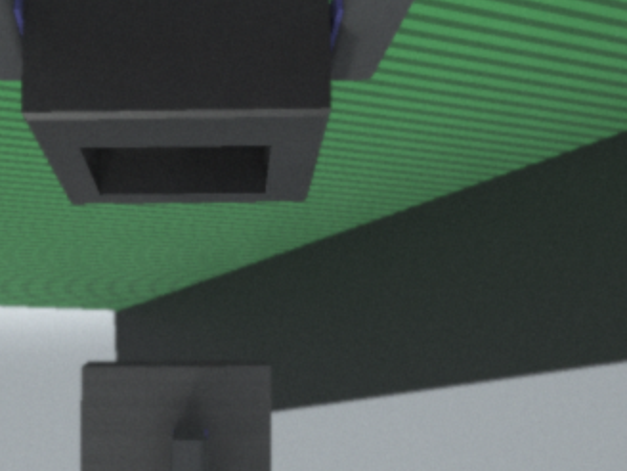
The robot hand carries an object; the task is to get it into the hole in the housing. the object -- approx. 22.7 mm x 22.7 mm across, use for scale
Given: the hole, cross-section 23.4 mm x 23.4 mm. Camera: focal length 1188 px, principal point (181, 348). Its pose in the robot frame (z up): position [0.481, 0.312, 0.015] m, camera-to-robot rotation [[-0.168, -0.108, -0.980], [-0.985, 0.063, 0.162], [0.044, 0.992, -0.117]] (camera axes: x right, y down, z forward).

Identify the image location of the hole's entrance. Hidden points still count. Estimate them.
(178, 171)
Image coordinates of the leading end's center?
(179, 369)
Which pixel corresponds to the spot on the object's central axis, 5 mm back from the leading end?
(179, 407)
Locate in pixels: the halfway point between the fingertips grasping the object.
(193, 433)
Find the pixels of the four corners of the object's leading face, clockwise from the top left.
(88, 360), (263, 359), (258, 376), (106, 377)
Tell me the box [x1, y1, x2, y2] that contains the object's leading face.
[88, 359, 263, 377]
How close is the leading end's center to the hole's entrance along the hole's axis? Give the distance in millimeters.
26.0 mm
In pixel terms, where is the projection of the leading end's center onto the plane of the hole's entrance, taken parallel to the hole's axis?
(178, 171)
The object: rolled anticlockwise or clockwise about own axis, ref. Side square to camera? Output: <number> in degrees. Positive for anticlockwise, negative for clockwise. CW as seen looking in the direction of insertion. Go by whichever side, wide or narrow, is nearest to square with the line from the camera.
2
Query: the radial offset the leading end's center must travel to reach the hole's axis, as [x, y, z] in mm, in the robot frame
[0.0, 0.0, 0.0]
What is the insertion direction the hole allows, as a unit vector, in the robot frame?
[-0.01, -0.04, -1.00]
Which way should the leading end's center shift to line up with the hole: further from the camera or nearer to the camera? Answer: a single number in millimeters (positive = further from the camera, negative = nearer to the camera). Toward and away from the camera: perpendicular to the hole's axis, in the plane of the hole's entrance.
0.0
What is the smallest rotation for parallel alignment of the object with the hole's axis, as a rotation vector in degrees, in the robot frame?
[0, 0, 0]
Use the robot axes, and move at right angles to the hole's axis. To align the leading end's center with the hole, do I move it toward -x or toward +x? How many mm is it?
0.0 mm
